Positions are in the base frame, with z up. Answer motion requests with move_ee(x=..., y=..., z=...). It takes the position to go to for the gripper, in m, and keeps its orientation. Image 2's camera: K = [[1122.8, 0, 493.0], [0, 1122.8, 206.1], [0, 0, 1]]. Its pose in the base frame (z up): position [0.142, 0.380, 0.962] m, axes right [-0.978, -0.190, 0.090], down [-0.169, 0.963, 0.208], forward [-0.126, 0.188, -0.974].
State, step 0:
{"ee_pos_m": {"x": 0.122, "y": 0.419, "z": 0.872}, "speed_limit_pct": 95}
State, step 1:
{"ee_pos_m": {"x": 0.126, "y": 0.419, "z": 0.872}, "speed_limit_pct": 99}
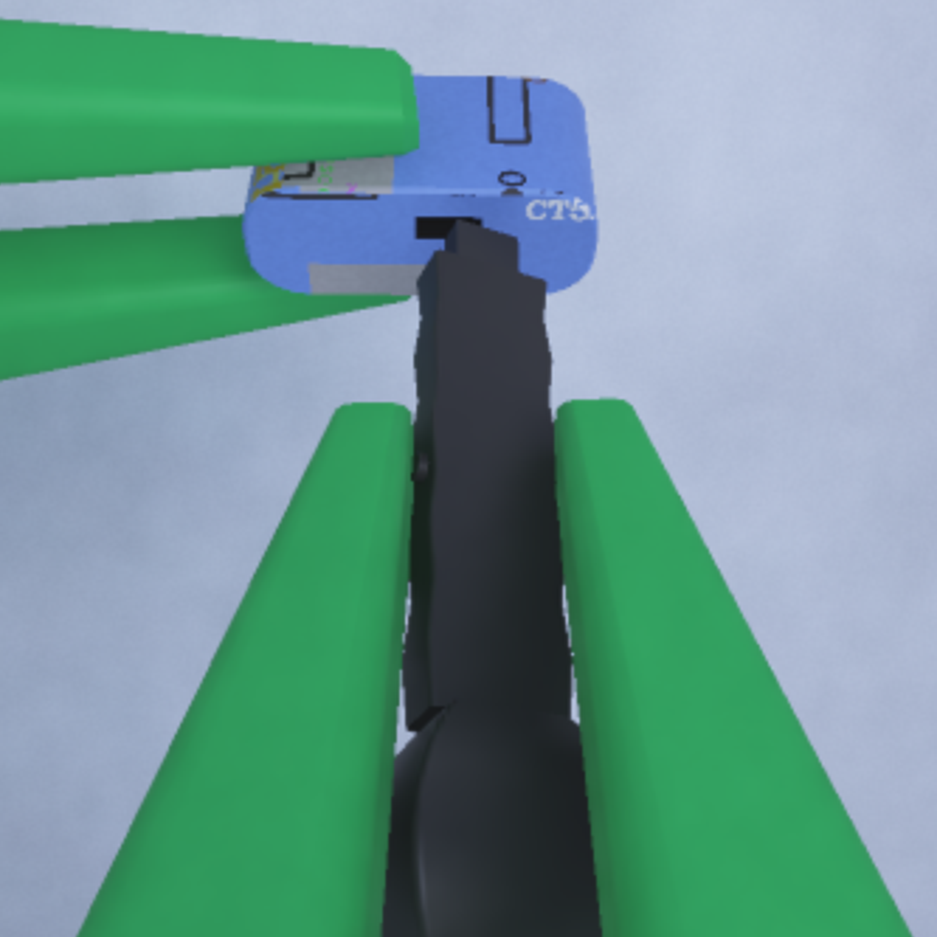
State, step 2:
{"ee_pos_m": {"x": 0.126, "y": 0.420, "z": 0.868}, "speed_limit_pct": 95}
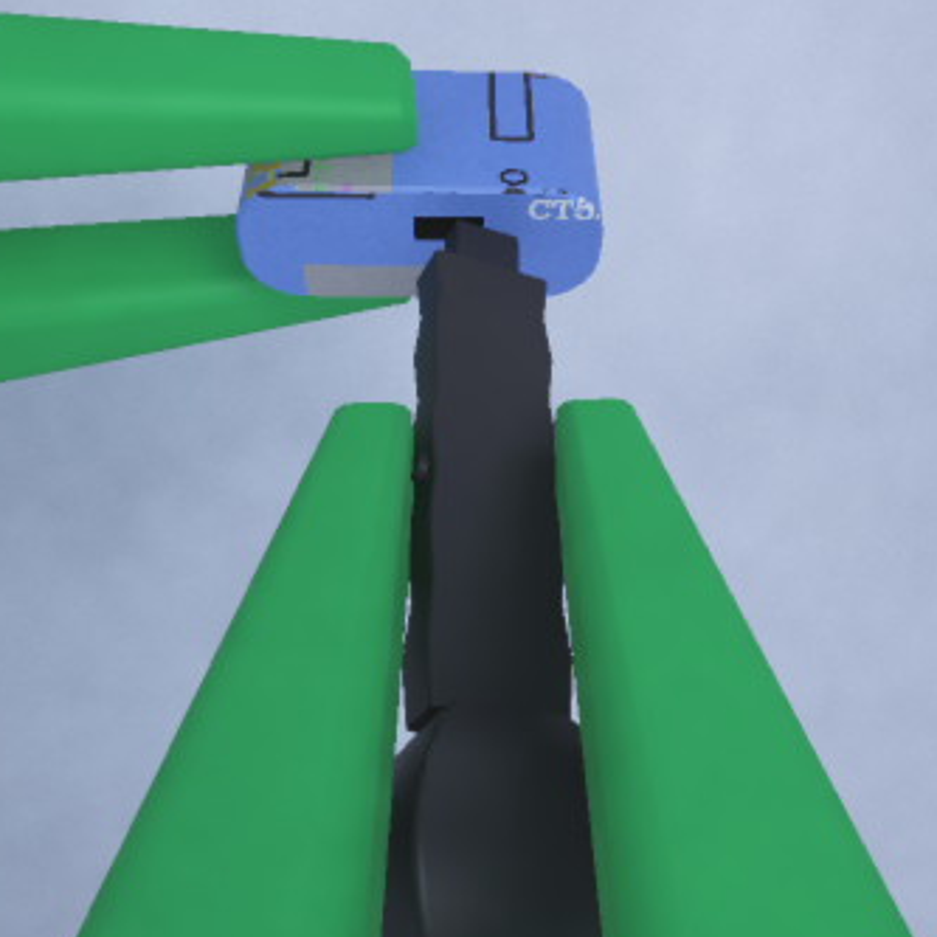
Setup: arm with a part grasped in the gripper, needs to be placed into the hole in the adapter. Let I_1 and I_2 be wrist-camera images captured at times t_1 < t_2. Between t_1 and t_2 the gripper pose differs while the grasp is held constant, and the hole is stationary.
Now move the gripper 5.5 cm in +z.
move_ee(x=0.126, y=0.420, z=0.923)

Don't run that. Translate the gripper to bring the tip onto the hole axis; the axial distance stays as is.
move_ee(x=0.130, y=0.420, z=0.868)
